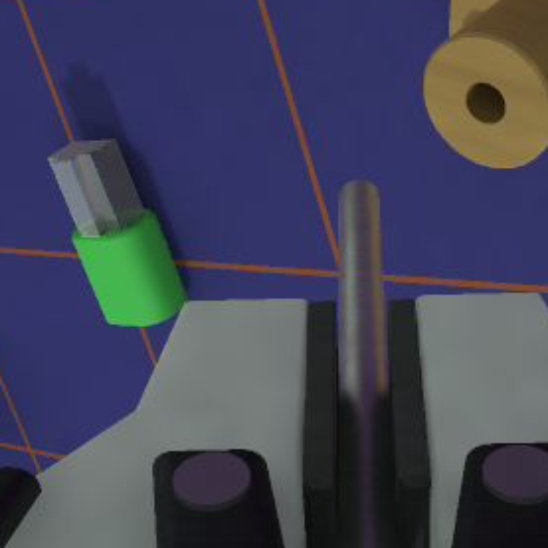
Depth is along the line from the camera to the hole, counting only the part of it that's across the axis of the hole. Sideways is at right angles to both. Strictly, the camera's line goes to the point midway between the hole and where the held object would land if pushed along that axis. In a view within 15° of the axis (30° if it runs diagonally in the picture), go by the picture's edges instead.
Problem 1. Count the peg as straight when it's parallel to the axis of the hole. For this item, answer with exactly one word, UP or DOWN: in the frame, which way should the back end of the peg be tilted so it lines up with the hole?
UP
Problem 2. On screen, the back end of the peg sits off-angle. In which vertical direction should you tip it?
Up
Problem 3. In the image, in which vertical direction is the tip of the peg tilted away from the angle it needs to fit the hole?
Up
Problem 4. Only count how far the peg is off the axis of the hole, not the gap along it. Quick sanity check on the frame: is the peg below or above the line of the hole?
Above
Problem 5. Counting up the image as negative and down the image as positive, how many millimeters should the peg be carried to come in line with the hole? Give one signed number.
+1 mm
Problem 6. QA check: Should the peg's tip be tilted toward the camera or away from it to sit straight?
The tip should be tilted 24.8° toward the camera.
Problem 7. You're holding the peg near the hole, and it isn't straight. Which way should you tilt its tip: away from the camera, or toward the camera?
toward
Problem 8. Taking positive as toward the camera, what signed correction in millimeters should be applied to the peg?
+2 mm
